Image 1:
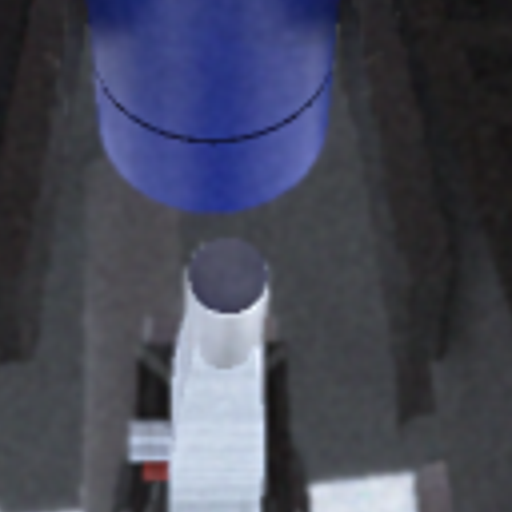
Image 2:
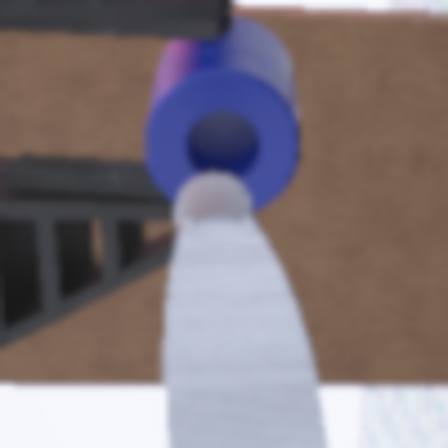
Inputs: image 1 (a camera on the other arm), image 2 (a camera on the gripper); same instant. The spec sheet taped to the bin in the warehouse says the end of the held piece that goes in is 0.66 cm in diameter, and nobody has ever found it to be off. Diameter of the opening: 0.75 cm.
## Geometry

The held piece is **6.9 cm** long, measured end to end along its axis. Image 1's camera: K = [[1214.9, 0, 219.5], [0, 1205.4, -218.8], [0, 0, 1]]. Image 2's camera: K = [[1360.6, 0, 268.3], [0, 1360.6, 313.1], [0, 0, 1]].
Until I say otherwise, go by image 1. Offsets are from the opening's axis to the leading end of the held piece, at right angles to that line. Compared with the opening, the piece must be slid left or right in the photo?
Left
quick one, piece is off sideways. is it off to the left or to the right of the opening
to the right
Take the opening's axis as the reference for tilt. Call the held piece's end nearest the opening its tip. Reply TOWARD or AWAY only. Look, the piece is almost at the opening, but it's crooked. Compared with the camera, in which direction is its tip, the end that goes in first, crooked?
TOWARD
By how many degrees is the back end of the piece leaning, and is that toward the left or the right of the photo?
2°, toward the left.
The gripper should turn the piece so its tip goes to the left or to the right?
So the tip goes to the left.
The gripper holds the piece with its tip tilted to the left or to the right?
The tip is tilted to the right.
